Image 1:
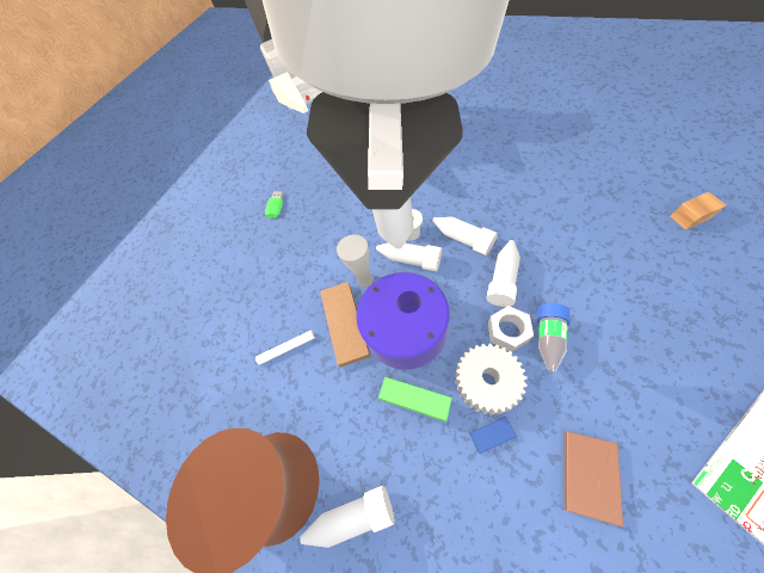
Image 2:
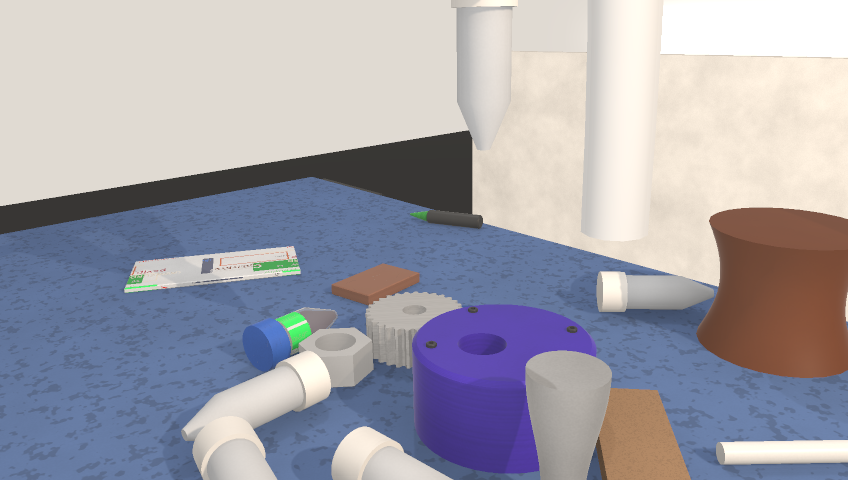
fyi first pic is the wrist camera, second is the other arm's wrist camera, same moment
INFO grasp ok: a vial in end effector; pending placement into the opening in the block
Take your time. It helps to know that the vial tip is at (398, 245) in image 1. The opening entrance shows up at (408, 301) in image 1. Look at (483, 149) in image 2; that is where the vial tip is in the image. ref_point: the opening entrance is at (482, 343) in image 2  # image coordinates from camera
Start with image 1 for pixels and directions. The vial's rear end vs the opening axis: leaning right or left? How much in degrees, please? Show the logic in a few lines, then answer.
Bottom at (398, 245)
30 mm back along its center line: (392, 213)
If it were straight, that would be at (392, 213)
The difference has a component of 0.0 px left
At about 1.88 px/mm, that's 0.0 / 1.88 = 0.0 mm
Its rear end leans asin(0.0 / 30) = 0° that way
So: 0°

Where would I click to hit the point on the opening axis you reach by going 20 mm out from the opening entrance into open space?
(407, 291)

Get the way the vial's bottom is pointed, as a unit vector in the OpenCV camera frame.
[0.15, 0.46, 0.88]

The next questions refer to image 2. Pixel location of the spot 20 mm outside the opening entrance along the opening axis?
(482, 299)

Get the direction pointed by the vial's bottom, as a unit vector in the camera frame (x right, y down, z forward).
[0.02, 0.95, 0.30]

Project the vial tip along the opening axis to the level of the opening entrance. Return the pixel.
(482, 343)

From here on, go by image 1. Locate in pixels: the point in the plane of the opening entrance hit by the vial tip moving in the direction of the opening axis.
(408, 301)
